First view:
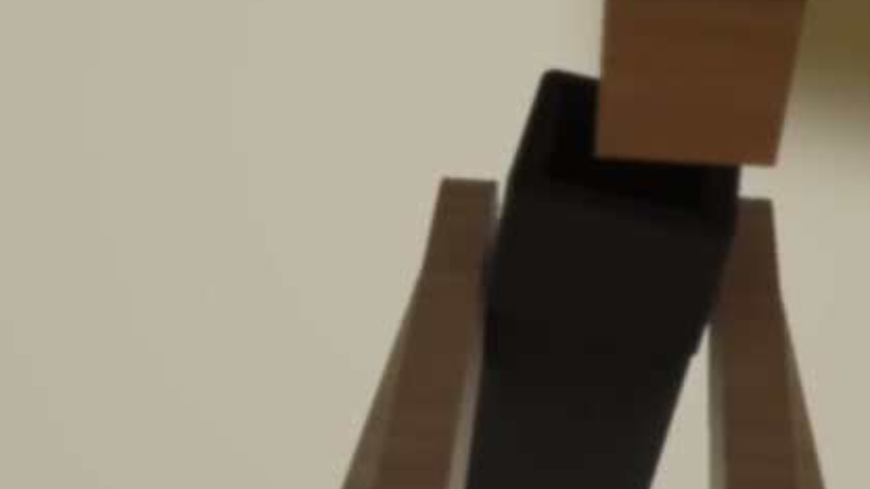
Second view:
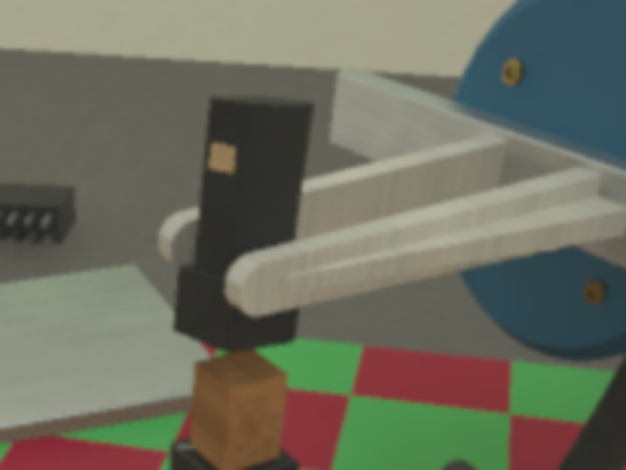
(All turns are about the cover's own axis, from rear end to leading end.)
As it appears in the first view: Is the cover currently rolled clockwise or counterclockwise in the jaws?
clockwise

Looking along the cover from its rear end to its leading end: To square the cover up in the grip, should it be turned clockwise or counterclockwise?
clockwise

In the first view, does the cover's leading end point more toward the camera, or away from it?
toward

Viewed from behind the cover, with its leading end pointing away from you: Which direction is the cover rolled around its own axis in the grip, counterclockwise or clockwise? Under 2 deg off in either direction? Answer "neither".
counterclockwise
